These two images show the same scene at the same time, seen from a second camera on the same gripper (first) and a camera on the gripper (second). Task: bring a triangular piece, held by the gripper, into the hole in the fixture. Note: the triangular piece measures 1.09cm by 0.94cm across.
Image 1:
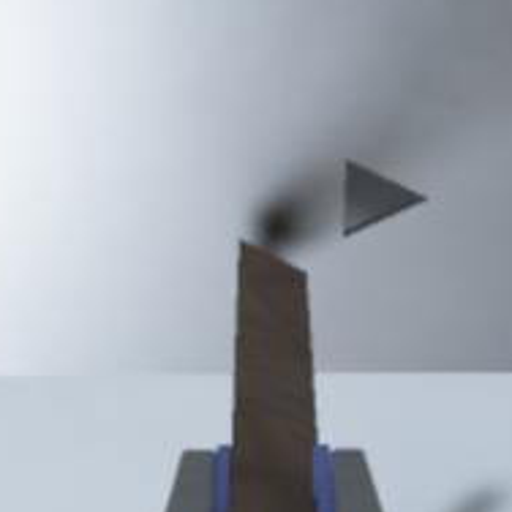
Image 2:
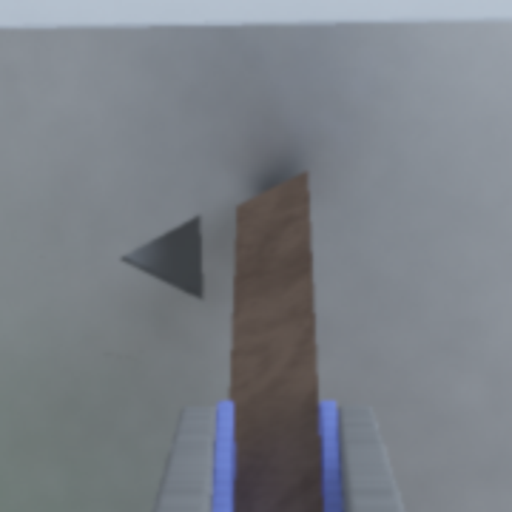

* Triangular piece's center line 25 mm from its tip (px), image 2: (286, 325)
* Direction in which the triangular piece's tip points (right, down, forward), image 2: [0.03, -0.58, 0.81]
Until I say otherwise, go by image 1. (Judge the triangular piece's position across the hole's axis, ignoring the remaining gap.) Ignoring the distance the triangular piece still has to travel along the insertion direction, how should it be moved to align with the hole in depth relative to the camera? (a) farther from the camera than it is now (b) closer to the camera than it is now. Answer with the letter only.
b
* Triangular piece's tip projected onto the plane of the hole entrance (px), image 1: (261, 256)
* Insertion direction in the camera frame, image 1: [0.02, -0.64, 0.77]
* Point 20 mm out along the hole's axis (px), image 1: (384, 295)
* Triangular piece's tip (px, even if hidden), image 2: (284, 203)
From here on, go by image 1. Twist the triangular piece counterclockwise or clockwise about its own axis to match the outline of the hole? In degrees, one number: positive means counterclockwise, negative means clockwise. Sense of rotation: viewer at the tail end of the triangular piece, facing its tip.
0
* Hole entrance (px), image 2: (174, 258)
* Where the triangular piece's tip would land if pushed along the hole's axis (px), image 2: (283, 193)
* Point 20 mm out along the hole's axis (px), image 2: (162, 330)
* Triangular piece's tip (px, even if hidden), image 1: (261, 270)
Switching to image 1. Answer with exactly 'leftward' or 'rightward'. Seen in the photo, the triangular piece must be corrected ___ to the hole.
rightward
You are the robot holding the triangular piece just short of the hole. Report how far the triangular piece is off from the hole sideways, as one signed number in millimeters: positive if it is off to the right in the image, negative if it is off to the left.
-15.8 mm
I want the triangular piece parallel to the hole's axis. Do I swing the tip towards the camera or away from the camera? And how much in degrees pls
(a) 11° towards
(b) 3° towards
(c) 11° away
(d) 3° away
a
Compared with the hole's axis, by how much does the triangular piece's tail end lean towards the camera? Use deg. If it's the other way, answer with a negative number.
11
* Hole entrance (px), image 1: (373, 199)
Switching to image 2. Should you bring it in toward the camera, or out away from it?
Out away from it
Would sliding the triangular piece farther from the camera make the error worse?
No
